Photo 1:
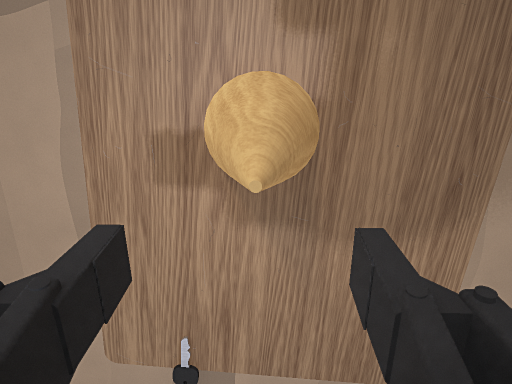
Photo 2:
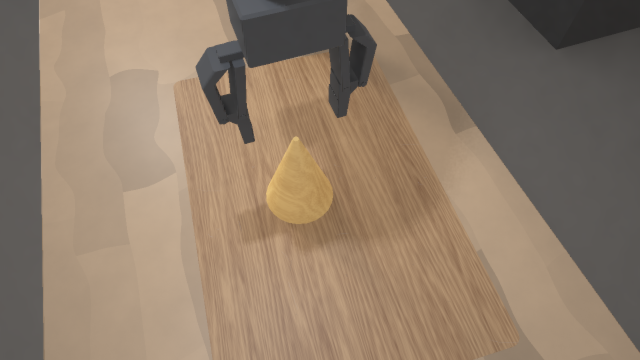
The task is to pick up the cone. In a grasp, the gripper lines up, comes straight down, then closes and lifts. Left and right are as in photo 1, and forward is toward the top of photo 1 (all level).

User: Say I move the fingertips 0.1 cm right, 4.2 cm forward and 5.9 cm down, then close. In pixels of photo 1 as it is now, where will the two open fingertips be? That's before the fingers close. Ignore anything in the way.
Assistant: (165, 98) and (336, 98)

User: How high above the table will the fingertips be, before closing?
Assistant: 8.2 cm

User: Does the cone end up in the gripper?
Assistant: No.
